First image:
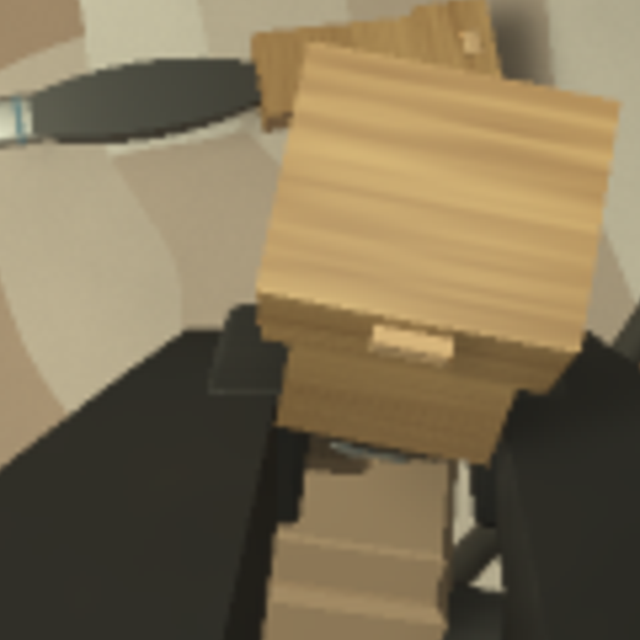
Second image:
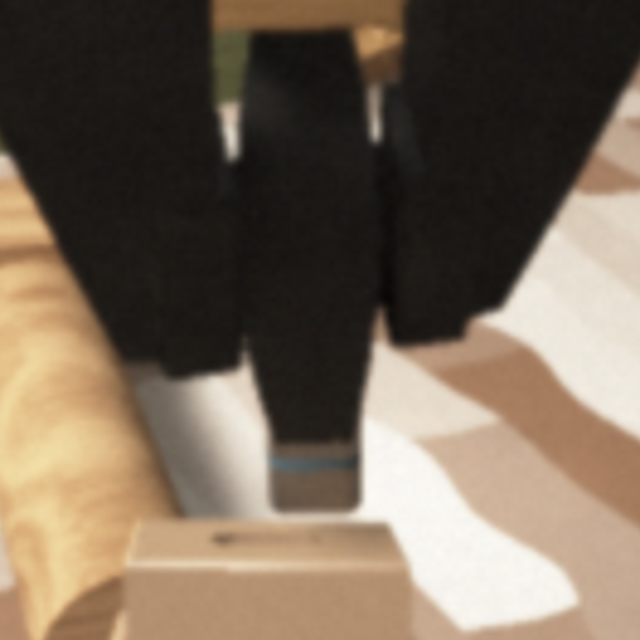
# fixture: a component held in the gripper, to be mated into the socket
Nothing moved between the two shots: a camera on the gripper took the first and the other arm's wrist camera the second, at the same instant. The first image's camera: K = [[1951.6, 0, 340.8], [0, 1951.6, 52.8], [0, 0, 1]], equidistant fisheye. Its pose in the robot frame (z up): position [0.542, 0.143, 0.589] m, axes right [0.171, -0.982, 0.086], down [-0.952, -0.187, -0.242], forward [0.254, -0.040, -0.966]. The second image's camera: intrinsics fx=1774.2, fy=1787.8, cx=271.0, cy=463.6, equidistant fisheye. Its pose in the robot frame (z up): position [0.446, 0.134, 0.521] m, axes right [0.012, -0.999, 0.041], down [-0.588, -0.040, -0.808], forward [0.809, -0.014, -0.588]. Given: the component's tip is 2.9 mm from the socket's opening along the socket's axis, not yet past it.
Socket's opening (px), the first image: [323, 444]
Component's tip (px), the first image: [376, 434]
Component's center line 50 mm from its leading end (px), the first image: [412, 304]
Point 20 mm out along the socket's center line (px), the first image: [357, 299]
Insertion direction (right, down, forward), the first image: [-0.12, 0.66, 0.74]
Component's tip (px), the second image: [315, 502]
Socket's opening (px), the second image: [265, 539]
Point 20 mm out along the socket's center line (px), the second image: [268, 271]
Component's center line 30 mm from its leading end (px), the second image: [304, 123]
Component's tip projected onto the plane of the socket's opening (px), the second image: [315, 540]
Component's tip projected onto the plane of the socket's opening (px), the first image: [370, 453]
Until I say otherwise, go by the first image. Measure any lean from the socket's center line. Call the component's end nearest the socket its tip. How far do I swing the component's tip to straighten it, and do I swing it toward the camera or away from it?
24°, toward the camera
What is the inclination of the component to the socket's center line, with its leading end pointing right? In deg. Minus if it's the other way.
1
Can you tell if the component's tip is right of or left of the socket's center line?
Right
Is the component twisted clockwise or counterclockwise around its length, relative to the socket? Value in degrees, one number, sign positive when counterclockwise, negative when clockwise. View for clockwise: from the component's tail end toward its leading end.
-4
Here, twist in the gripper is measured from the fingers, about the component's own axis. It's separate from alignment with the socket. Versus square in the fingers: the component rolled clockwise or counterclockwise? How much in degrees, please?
Clockwise, 10°
